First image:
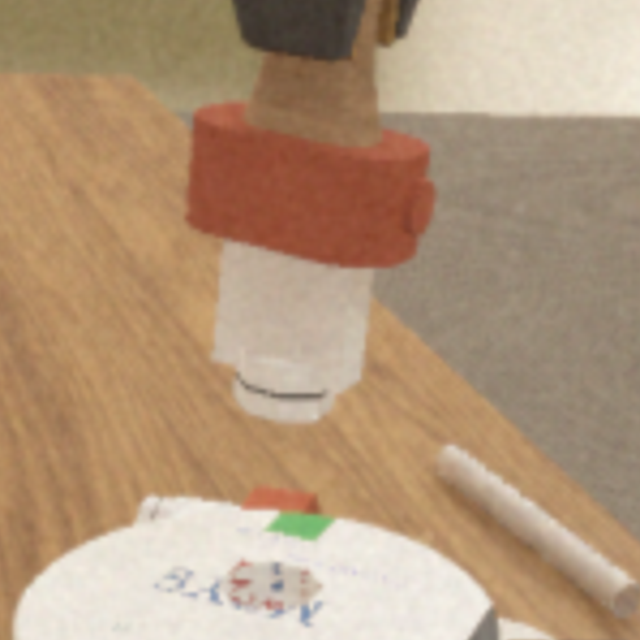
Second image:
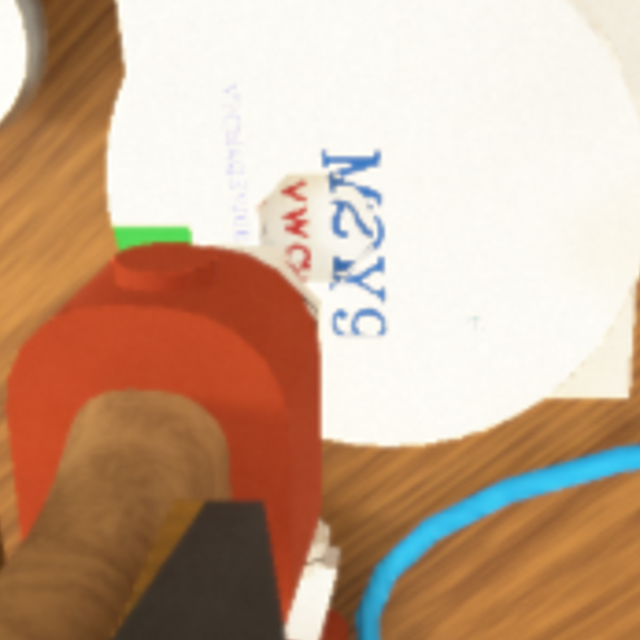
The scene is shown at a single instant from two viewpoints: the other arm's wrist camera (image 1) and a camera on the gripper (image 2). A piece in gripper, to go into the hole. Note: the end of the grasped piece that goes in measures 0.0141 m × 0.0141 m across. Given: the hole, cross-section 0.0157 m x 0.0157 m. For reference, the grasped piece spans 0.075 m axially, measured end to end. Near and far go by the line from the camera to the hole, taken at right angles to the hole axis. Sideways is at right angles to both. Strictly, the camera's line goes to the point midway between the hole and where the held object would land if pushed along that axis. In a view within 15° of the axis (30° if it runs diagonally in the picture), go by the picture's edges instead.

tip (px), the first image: x=283, y=404
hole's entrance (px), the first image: x=270, y=585
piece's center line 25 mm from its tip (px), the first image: x=300, y=246
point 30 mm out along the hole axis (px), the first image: x=277, y=410
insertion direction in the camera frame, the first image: [-0.09, 0.92, 0.39]
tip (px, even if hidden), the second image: x=260, y=318
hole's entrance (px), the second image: x=316, y=228
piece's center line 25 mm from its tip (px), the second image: x=206, y=412
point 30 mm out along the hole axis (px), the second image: x=281, y=317
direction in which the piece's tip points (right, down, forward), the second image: [0.06, -0.38, 0.92]
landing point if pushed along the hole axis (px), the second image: x=299, y=229
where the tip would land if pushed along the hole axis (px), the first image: x=275, y=579

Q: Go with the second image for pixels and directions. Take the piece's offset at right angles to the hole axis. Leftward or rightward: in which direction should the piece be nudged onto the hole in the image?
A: Rightward

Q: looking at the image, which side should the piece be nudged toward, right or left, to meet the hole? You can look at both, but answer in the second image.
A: right

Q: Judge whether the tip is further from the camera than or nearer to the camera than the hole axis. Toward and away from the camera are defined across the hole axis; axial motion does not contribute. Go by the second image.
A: further

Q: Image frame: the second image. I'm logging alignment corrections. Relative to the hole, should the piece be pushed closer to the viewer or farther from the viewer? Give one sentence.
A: It should be pushed closer to the viewer.

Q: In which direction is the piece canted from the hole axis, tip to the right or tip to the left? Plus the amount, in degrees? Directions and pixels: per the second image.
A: 3° right

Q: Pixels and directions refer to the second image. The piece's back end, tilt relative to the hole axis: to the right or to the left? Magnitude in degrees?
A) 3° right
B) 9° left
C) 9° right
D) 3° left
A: D

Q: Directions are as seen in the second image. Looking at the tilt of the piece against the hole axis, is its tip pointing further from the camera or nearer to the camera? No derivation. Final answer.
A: further

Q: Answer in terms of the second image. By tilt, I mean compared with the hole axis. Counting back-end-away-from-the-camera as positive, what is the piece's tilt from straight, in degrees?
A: -2 degrees

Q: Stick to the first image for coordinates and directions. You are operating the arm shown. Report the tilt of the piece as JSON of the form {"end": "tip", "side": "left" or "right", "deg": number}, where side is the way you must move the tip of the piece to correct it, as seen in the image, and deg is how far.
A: {"end": "tip", "side": "right", "deg": 3}

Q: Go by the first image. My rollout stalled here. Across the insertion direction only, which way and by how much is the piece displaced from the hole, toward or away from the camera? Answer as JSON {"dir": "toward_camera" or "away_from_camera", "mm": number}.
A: {"dir": "away_from_camera", "mm": 2.1}

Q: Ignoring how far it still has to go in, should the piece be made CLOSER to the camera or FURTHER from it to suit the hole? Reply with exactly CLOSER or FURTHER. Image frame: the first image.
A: CLOSER
